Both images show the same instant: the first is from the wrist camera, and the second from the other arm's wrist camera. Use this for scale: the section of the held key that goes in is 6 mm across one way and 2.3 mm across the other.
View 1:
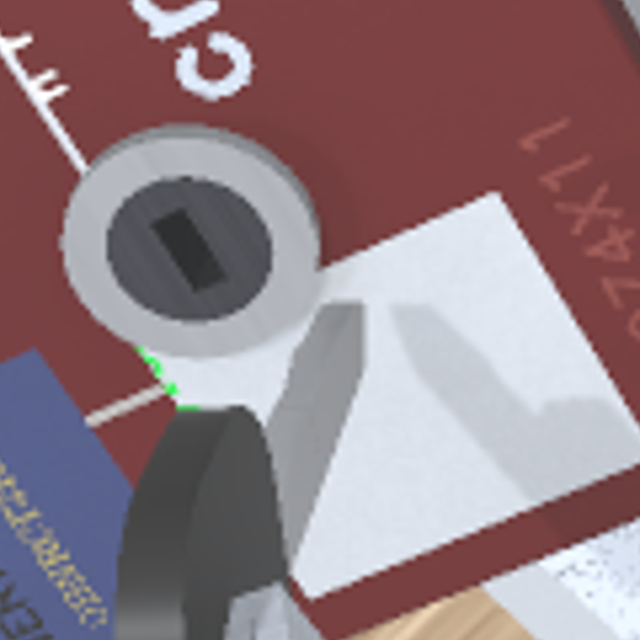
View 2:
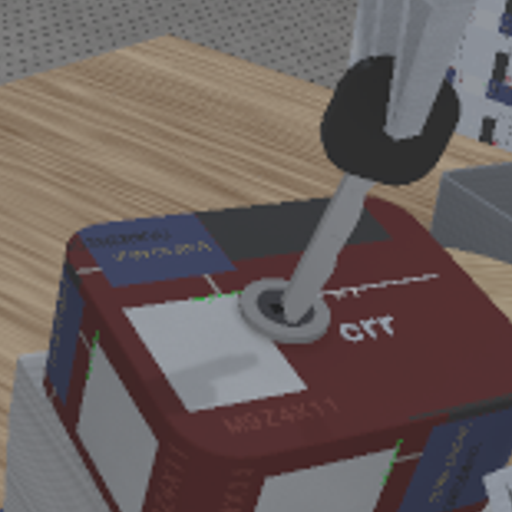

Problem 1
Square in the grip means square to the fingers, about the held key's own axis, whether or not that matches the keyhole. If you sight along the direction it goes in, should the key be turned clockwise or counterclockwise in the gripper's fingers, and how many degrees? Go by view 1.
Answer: Counterclockwise, 20.6 degrees
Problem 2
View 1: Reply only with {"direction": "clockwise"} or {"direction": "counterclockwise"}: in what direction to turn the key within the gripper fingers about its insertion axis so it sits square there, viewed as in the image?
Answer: {"direction": "counterclockwise"}
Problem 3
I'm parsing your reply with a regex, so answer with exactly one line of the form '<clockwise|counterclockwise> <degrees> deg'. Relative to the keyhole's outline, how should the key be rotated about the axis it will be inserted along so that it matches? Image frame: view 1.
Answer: counterclockwise 20.8 deg
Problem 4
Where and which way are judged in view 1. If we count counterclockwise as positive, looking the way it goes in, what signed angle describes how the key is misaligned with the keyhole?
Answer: -20.8°
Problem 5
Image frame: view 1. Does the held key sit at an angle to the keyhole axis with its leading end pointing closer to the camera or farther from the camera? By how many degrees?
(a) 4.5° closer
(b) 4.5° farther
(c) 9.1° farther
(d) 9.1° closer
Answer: c
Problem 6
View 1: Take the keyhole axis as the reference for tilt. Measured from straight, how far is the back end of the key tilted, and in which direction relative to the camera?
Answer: 9.1°, toward the camera
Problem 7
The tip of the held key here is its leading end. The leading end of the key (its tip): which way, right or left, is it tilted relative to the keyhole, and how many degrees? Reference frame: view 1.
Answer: Right, 6.5°
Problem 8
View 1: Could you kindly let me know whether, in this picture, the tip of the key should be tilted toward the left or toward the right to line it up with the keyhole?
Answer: The tip should be tilted toward the left.
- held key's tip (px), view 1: (348, 313)
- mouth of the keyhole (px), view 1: (189, 250)
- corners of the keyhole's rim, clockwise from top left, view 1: (149, 223), (183, 207), (229, 277), (195, 292)
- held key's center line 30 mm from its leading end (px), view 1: (266, 520)
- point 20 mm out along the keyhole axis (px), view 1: (147, 417)
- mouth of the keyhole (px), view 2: (285, 307)
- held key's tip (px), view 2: (290, 318)
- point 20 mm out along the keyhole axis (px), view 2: (309, 225)
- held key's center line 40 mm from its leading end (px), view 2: (380, 141)
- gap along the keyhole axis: 0.0063 m
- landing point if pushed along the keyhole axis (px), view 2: (282, 344)
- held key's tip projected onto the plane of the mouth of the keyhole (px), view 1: (355, 264)
